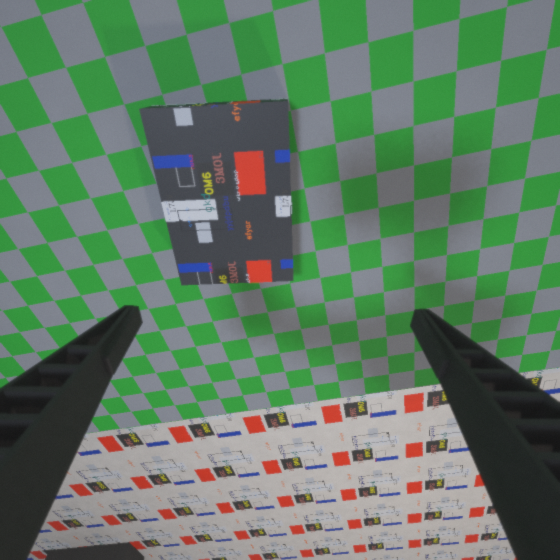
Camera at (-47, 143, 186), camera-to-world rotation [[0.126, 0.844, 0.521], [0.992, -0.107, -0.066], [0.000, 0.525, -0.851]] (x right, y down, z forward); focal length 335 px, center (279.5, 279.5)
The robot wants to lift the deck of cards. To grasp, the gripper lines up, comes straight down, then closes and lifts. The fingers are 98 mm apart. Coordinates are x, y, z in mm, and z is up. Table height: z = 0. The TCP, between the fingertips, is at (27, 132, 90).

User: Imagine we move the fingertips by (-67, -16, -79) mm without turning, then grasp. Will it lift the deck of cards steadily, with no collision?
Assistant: No

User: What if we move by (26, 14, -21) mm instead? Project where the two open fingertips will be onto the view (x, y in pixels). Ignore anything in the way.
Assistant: (208, 328) and (424, 331)

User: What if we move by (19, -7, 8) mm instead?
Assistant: (133, 369) and (396, 372)
